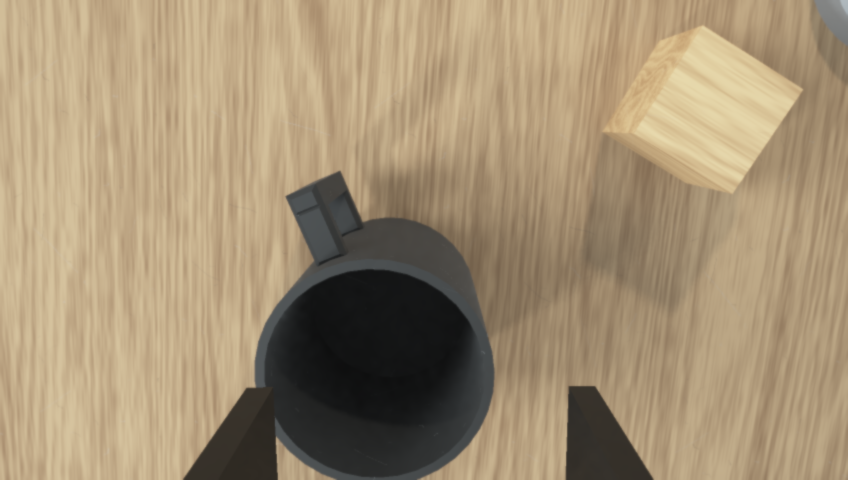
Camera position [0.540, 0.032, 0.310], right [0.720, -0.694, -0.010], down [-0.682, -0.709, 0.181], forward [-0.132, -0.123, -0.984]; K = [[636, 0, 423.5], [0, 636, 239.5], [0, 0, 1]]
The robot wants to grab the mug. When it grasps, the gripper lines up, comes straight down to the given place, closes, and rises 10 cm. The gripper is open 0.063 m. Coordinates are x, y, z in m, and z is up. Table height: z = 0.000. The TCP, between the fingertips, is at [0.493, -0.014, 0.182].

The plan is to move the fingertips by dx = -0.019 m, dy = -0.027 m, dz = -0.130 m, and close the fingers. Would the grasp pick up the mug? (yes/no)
yes

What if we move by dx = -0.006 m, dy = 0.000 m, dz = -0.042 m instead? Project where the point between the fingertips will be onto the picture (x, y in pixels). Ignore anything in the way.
[408, 375]

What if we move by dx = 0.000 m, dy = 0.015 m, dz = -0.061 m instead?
[391, 307]

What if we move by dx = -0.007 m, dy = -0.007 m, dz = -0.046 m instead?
[421, 390]

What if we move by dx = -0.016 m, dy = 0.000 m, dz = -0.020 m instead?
[377, 435]
